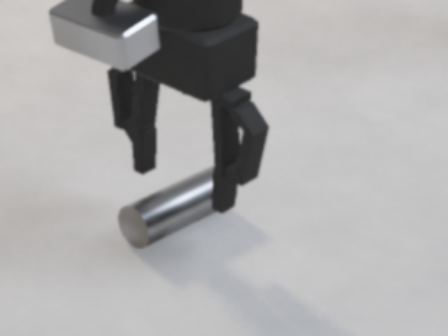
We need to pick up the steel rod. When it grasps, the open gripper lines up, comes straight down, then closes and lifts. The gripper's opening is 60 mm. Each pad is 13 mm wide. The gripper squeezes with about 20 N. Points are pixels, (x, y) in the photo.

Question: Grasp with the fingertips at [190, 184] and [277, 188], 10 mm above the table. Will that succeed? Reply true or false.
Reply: false
